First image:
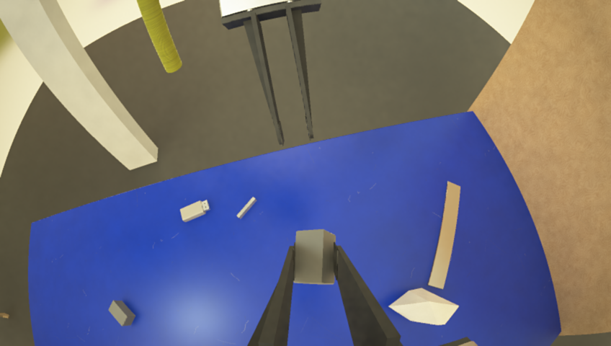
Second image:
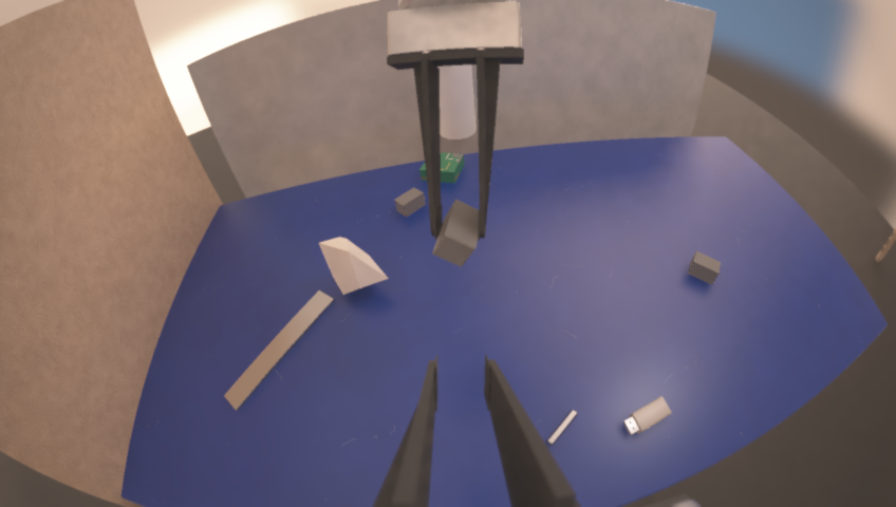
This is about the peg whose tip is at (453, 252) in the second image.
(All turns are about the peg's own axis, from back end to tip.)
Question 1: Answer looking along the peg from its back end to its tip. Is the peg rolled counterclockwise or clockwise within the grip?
counterclockwise
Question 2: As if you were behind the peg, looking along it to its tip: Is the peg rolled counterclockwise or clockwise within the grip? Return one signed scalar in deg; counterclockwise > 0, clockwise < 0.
29
